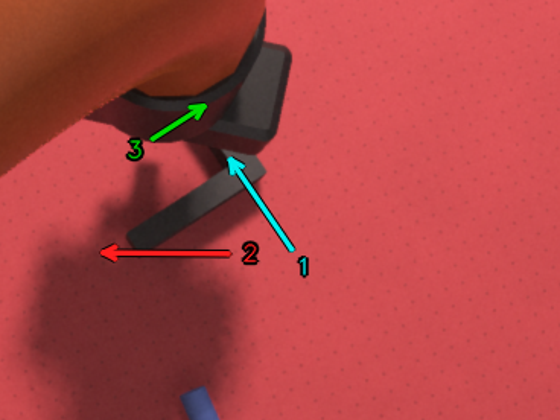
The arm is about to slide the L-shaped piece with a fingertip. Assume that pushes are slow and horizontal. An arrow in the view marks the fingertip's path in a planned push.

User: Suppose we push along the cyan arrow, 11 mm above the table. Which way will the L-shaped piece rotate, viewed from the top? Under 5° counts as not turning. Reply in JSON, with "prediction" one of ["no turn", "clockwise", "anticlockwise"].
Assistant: {"prediction": "anticlockwise"}
